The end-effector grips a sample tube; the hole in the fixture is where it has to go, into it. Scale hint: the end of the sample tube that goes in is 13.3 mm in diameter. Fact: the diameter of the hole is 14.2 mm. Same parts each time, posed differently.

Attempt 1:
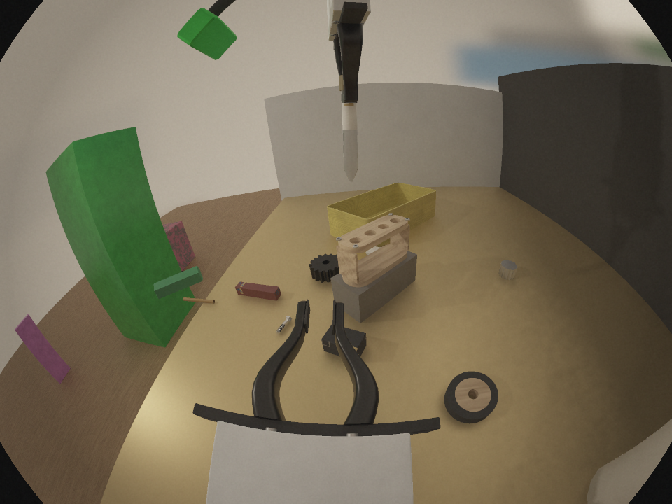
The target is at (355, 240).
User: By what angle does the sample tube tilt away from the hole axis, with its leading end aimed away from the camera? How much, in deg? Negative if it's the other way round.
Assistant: 1.5
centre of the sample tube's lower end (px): (351, 181)

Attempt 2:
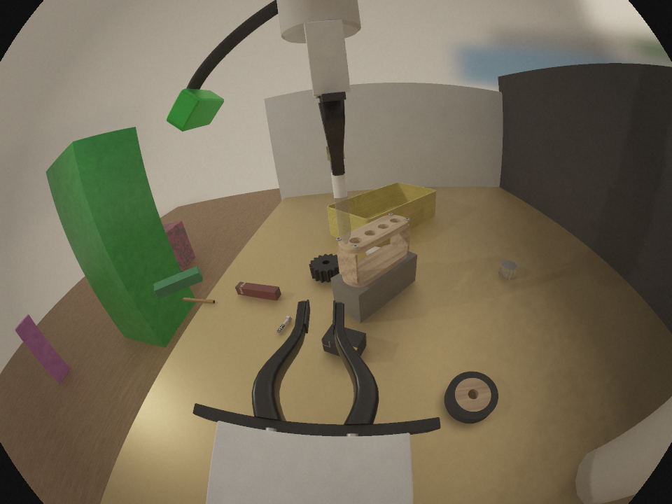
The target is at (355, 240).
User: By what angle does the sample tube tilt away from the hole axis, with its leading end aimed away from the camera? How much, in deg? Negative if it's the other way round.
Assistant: -7.4
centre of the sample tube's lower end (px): (346, 243)

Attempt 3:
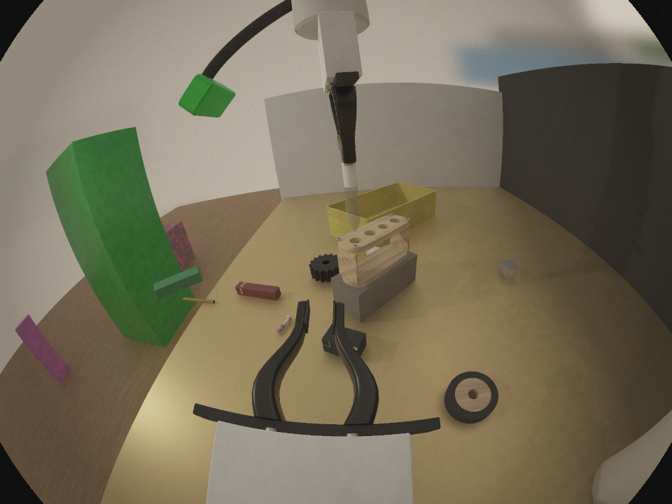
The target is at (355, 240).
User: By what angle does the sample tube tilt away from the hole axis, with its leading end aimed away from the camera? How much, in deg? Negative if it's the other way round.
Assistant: 0.0
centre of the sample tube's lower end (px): (355, 231)
